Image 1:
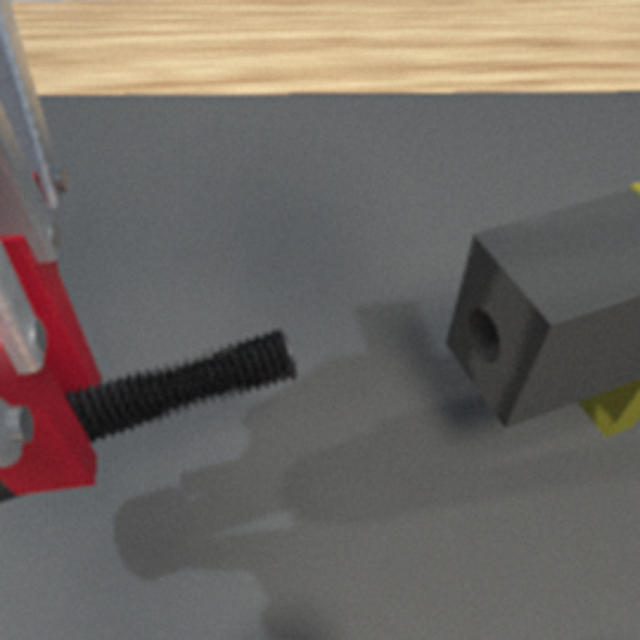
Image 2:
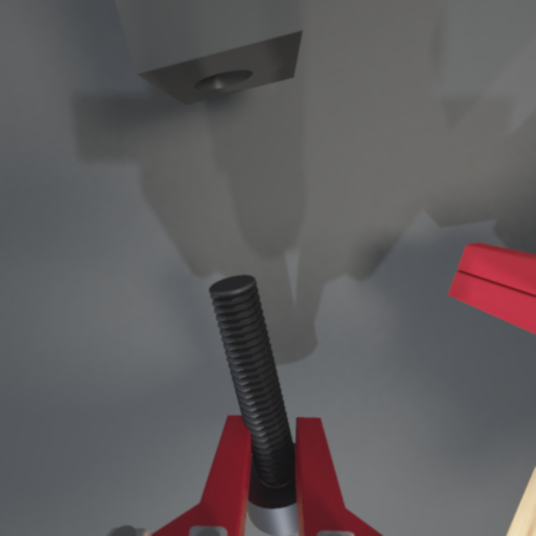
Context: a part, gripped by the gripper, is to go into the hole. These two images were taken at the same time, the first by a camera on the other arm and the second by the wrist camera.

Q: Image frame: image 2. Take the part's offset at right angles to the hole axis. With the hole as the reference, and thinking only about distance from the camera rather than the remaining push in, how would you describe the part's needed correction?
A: Further from the camera
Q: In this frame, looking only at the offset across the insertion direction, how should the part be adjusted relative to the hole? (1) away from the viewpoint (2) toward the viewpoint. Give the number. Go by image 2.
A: 1
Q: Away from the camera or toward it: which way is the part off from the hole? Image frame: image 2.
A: toward
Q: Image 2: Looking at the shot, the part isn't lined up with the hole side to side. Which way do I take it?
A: Right
